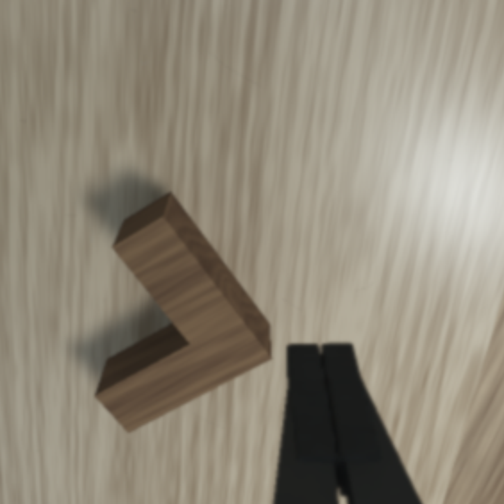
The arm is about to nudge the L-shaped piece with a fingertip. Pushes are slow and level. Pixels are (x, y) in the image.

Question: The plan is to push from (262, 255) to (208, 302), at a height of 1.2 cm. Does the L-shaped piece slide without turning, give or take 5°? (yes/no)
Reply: yes
